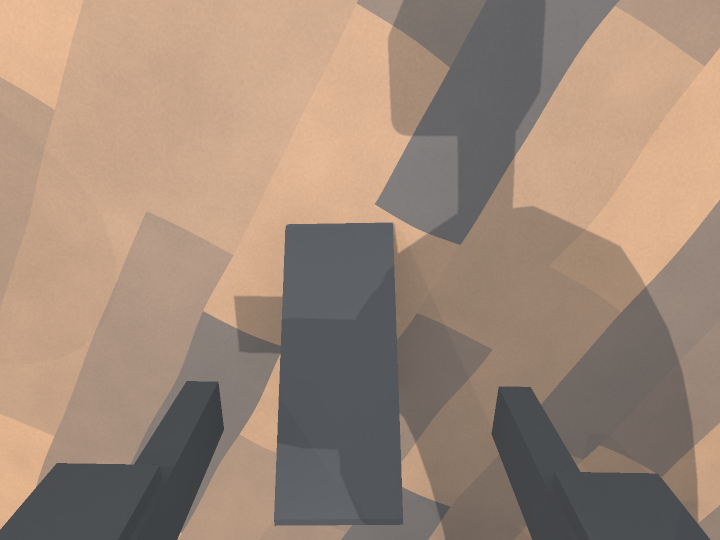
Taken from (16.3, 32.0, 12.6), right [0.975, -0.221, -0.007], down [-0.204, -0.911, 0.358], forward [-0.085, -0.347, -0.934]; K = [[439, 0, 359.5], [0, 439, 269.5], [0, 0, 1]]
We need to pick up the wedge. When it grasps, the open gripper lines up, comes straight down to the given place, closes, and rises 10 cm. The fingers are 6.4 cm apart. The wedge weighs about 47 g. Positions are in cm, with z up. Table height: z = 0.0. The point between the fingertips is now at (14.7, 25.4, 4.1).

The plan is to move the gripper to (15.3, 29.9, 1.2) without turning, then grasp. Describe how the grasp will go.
The fingers miss it, and close on air.

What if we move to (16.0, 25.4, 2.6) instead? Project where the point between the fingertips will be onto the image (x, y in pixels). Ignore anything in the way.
(404, 360)

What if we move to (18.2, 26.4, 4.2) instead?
(501, 345)

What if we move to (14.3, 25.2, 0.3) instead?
(348, 337)
